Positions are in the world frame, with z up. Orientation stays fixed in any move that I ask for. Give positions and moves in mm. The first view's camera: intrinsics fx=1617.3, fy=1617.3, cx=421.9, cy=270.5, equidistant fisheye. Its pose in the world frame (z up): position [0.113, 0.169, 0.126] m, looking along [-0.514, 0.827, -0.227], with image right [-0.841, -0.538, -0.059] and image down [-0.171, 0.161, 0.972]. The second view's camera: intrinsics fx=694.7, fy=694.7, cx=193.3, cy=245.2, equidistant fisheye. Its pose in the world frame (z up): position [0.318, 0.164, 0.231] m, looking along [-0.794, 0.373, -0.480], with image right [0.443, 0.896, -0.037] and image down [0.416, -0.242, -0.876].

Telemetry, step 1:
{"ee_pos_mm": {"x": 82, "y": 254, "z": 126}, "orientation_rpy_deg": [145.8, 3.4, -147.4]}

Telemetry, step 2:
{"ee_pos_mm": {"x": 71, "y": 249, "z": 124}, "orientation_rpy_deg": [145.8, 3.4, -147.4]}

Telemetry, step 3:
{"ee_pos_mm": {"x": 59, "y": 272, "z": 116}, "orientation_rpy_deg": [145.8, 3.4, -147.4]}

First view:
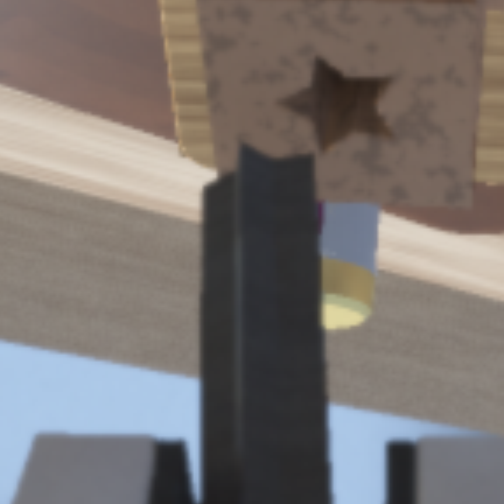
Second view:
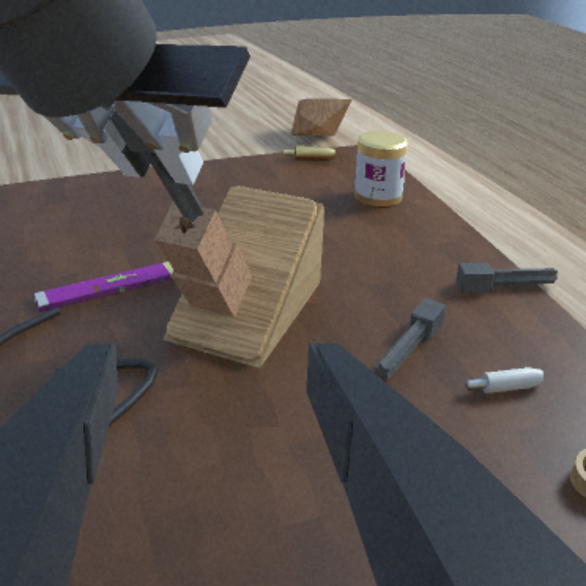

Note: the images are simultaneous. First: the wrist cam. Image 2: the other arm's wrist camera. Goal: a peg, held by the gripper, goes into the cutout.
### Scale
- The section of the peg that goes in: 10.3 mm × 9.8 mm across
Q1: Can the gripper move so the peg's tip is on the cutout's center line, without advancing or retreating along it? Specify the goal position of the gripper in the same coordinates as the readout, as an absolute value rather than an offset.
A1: {"x": 56, "y": 266, "z": 114}
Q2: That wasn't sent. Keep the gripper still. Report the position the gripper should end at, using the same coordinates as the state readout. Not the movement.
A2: {"x": 59, "y": 272, "z": 116}
